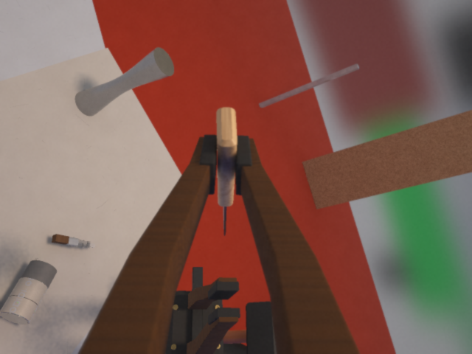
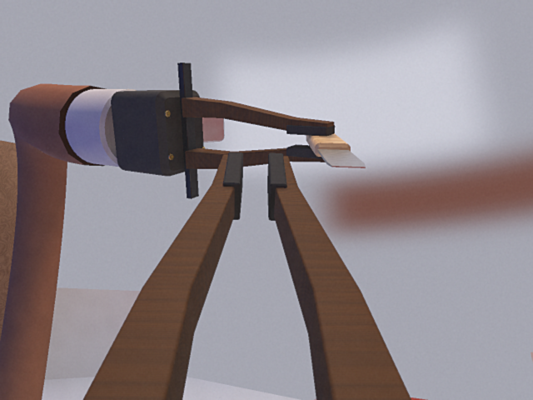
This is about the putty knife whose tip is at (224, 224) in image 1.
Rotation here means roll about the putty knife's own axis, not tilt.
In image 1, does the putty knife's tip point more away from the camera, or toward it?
Away
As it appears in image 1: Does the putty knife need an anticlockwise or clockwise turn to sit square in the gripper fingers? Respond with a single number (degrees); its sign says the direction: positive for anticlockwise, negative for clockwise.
-2.8
